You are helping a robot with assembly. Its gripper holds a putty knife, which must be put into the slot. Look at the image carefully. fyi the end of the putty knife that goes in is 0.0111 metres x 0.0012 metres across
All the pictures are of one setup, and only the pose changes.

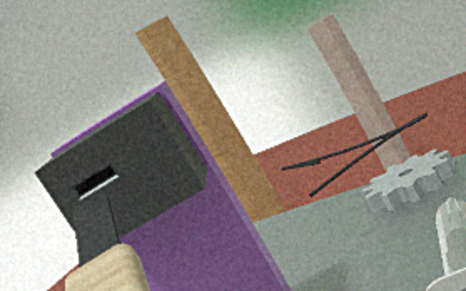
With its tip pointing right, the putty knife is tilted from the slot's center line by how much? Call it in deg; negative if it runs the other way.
-13
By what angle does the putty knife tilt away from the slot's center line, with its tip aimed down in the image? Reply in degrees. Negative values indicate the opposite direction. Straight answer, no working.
-5
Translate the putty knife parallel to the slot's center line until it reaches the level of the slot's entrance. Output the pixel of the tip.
[101, 183]

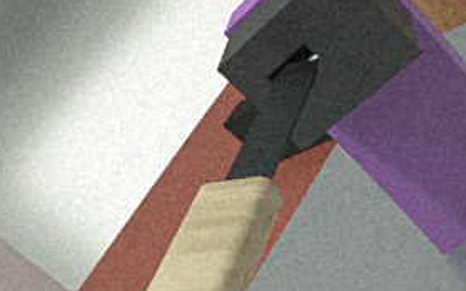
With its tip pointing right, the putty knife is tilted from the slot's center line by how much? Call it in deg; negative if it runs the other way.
10
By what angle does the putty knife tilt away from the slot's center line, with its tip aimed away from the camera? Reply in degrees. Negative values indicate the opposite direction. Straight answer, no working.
-13
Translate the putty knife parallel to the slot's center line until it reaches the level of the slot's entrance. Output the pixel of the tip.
[302, 56]

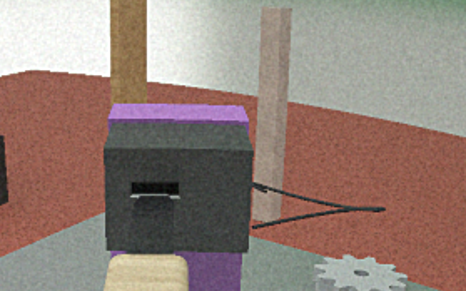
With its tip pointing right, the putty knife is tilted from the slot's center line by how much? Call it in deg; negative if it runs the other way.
0
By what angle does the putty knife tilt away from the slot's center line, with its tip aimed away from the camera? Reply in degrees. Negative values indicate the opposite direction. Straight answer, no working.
0
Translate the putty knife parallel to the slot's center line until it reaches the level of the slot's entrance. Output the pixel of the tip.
[155, 189]

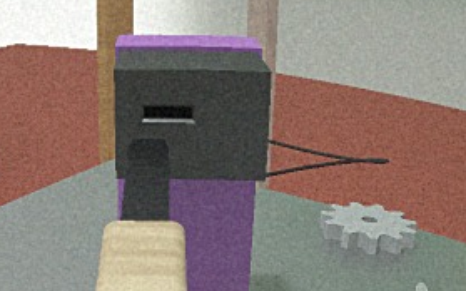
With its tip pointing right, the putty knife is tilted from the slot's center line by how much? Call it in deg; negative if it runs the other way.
0
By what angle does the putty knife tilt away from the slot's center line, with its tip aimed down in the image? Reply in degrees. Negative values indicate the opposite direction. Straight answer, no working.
-7
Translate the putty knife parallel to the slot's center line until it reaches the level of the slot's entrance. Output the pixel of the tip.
[149, 135]

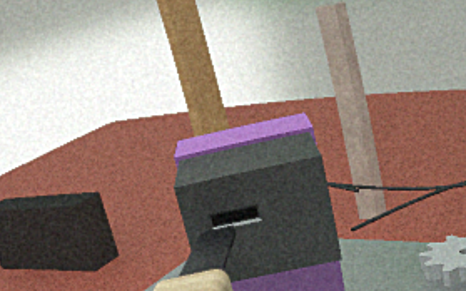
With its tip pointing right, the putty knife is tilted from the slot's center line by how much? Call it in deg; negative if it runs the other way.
6
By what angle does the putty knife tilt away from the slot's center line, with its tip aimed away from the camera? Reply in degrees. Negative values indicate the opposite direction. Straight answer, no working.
4
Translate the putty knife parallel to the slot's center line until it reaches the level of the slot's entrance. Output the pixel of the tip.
[219, 226]

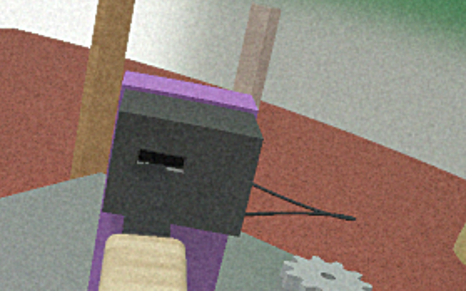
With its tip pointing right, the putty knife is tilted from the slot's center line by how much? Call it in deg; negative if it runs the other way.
-1
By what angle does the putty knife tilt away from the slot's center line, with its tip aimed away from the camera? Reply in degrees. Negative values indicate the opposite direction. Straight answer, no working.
-4
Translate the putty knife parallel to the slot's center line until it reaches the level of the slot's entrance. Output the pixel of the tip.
[151, 152]

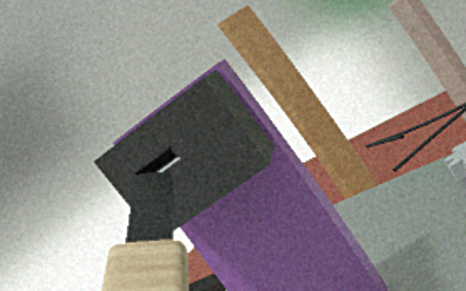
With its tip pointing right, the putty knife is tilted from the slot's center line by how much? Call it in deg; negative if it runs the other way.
-9
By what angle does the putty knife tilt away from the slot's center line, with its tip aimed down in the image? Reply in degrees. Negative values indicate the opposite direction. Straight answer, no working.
-8
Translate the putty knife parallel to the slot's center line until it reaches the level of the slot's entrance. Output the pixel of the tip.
[165, 162]

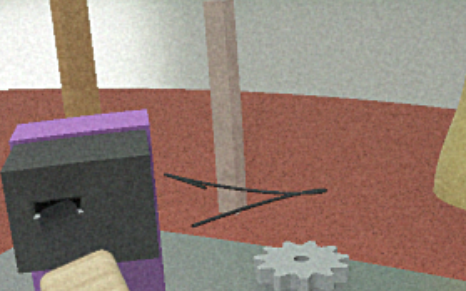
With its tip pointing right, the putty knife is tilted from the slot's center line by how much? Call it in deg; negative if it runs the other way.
-9
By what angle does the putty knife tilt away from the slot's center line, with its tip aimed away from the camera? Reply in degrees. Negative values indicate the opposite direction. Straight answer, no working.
3
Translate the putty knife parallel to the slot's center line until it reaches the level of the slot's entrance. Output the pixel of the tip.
[56, 200]
